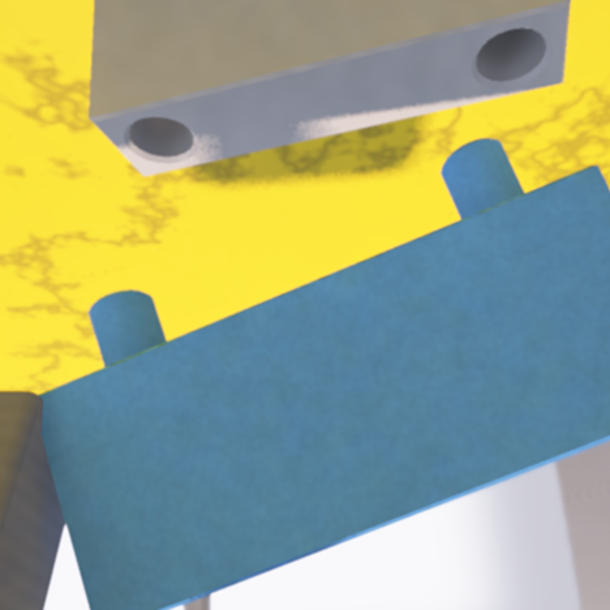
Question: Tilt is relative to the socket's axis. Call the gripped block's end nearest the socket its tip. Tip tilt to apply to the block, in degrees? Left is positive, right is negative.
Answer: -16.2°
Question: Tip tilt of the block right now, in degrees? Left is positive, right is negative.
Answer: +16.2°
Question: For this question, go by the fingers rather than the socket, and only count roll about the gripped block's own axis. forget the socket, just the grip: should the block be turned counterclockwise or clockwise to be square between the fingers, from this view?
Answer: clockwise
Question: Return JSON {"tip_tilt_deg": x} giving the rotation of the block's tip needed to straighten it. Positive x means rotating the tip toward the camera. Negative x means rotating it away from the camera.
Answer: {"tip_tilt_deg": -3.9}
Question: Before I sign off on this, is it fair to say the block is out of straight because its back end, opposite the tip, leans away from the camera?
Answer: Yes
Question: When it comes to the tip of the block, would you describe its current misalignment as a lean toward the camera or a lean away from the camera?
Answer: Toward
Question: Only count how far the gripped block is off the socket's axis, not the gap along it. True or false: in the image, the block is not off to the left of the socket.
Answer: False
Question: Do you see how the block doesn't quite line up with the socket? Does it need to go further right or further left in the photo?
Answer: It needs to go further right.
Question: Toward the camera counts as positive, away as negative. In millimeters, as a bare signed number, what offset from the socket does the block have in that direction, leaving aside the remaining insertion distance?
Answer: -1.6
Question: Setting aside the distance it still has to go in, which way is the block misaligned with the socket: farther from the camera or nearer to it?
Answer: Farther
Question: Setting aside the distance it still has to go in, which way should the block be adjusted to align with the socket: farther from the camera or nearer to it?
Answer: Nearer
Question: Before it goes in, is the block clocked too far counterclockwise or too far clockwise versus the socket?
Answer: clockwise
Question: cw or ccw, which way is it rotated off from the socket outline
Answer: cw
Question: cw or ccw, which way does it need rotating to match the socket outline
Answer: ccw
